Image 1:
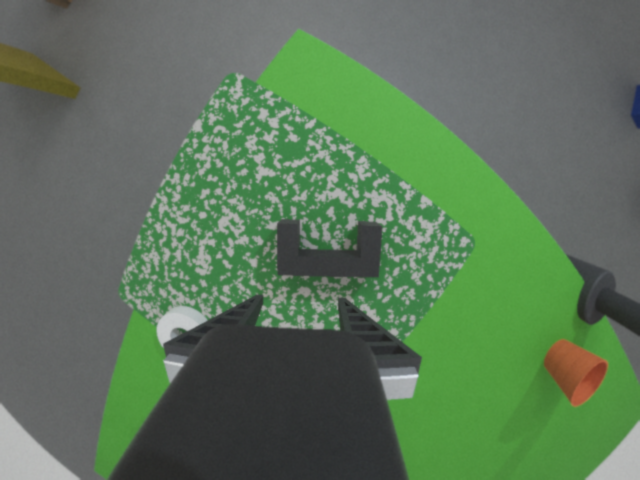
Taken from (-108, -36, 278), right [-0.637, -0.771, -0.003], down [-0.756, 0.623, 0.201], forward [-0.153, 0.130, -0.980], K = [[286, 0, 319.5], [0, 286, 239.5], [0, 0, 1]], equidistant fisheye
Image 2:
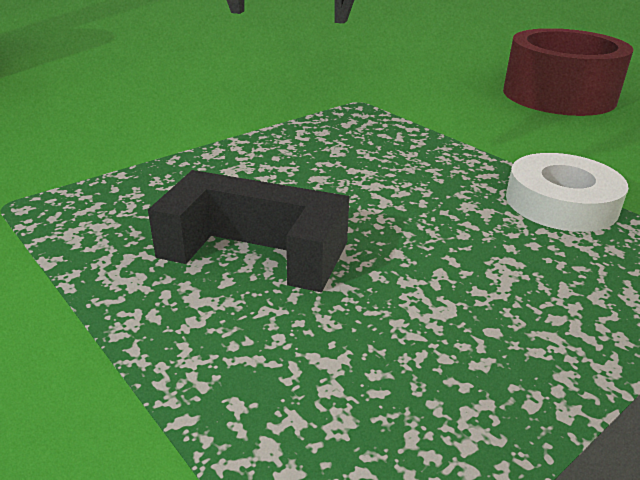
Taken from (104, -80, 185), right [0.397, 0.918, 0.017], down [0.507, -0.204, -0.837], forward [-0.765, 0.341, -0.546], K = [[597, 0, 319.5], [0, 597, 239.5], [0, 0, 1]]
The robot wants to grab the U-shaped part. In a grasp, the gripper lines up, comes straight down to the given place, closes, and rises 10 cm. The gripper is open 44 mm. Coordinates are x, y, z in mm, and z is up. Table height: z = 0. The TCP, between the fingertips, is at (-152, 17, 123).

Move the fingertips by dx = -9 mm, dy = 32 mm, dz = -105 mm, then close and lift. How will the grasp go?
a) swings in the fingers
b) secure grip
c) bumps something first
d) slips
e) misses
e

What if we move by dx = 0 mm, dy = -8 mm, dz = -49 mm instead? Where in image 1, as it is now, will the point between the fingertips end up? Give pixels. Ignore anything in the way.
(312, 268)

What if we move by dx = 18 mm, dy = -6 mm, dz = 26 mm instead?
(281, 288)
